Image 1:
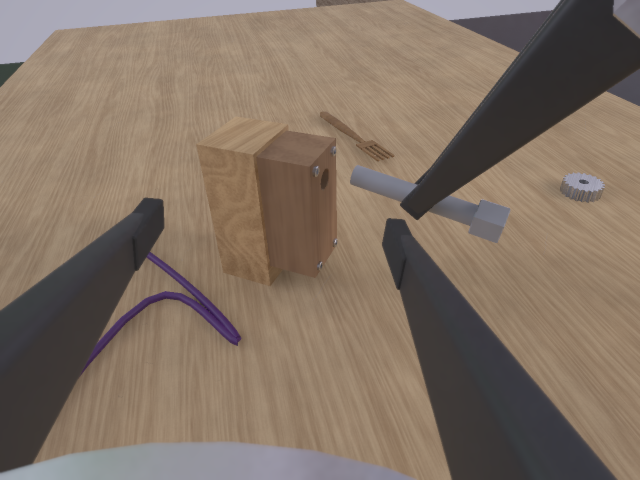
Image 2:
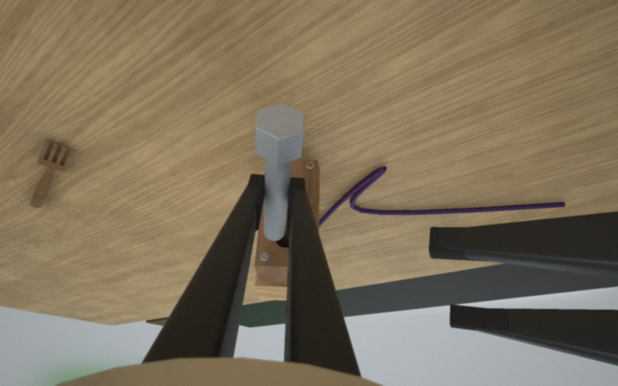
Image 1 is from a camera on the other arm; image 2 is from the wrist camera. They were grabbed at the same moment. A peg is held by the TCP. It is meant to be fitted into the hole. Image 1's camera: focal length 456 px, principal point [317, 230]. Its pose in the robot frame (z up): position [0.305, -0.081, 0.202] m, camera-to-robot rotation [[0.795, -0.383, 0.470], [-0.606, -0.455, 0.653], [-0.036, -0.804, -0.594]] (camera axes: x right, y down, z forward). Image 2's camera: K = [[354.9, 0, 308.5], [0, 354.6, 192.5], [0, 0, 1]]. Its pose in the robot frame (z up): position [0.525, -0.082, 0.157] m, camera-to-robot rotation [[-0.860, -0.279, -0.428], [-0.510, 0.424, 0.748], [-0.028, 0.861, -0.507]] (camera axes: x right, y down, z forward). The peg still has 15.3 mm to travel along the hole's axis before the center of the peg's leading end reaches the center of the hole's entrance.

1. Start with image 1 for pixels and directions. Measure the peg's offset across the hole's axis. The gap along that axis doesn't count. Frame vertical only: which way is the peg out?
Toward the top
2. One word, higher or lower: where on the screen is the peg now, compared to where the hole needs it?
higher
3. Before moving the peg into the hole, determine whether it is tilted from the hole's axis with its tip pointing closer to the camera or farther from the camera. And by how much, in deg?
0°
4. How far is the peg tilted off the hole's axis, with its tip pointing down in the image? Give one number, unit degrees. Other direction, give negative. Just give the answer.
-8
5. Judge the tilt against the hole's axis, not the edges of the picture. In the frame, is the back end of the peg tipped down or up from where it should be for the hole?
down
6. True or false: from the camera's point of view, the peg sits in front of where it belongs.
False
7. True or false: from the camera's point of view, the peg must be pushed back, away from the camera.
False
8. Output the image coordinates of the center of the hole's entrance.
[325, 179]
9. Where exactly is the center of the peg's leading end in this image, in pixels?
[354, 174]
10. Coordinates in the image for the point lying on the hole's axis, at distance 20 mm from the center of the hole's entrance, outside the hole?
[359, 185]
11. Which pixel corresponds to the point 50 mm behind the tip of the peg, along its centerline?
[442, 204]
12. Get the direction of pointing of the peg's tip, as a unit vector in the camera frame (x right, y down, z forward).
[-0.88, -0.35, 0.32]
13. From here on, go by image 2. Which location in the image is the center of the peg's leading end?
[274, 231]
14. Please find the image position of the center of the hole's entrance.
[285, 238]
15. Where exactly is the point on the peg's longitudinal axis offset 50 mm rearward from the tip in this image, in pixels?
[277, 173]
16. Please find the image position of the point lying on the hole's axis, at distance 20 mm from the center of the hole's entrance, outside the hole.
[284, 223]
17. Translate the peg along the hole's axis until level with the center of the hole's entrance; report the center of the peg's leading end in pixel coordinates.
[275, 242]
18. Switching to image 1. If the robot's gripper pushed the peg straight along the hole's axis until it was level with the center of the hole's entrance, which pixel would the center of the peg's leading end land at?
[328, 170]
